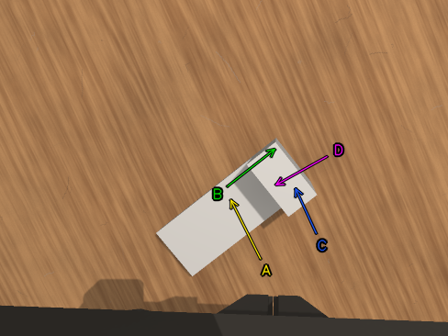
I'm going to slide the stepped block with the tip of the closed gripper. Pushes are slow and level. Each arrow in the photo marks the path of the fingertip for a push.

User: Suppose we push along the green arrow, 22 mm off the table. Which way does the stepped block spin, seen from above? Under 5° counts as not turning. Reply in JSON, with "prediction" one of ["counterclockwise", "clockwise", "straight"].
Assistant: {"prediction": "clockwise"}
